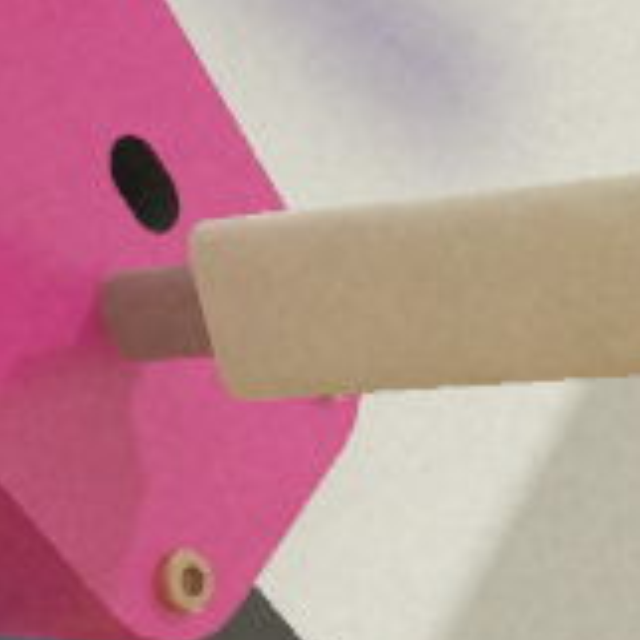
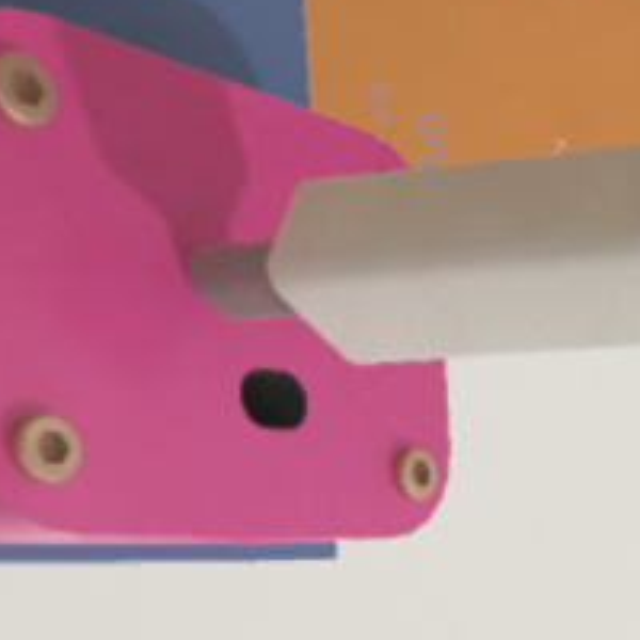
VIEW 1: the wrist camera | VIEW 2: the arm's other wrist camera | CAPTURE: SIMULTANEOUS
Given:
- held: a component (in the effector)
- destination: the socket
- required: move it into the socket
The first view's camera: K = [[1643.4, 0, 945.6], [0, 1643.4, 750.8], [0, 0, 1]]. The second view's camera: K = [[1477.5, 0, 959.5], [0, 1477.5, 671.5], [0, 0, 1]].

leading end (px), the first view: [127, 317]
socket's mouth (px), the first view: [145, 184]
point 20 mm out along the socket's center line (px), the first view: [401, 170]
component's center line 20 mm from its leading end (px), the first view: [383, 295]
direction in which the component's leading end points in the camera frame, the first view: [-0.95, -0.02, 0.32]
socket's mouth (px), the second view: [274, 399]
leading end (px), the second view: [219, 283]
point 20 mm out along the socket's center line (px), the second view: [490, 379]
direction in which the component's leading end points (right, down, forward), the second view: [-0.95, -0.02, 0.32]
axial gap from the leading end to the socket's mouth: 0 mm
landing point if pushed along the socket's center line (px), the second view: [216, 284]
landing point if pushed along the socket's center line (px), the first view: [124, 317]
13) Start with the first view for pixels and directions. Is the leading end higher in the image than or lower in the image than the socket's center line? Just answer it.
lower
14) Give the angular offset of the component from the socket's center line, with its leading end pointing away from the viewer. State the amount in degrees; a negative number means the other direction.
0.0
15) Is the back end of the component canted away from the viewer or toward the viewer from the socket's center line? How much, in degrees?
0.0°
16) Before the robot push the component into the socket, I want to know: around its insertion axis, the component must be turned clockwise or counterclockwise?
Counterclockwise
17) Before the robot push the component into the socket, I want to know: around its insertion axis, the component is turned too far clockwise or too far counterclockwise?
Too far clockwise
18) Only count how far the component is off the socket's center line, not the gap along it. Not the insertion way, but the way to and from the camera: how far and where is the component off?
4 mm too close to the camera
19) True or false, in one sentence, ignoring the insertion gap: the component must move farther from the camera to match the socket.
True, it must move farther from the camera.
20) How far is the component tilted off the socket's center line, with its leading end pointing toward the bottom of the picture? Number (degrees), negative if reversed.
2.5
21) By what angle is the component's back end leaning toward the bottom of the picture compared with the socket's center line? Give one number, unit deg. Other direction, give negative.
-2.5
